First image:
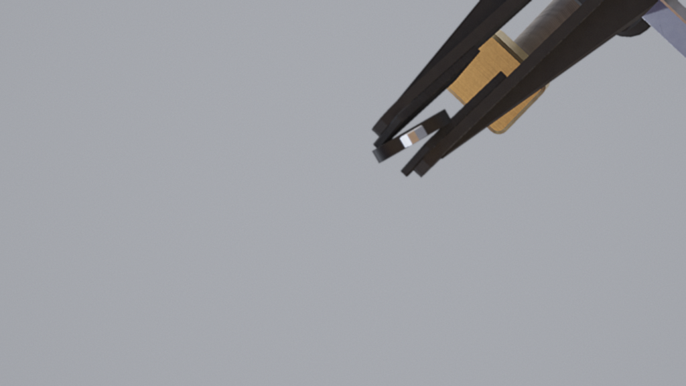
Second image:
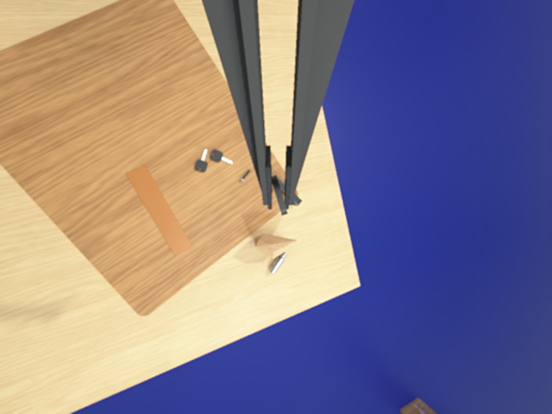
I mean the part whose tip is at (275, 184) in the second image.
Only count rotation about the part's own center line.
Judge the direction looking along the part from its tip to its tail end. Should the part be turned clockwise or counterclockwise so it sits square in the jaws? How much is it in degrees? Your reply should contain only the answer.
Counterclockwise, 16°
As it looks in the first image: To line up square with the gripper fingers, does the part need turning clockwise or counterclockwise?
Counterclockwise
